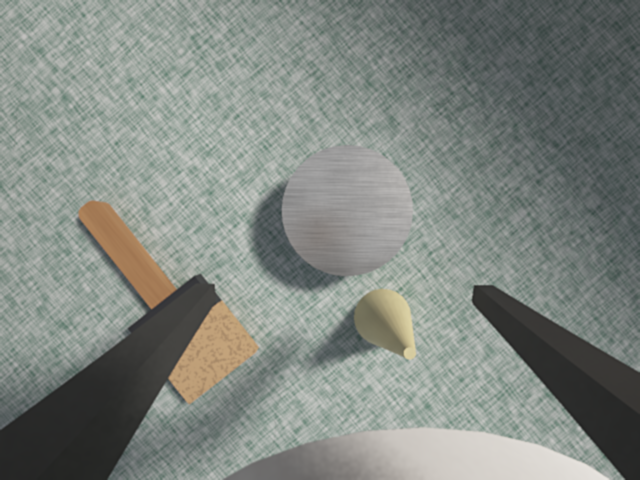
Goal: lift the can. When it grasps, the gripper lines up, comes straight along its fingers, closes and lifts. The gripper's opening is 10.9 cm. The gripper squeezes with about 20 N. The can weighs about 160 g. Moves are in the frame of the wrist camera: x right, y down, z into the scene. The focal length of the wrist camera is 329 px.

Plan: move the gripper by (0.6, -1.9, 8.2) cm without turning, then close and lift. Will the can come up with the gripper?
Yes
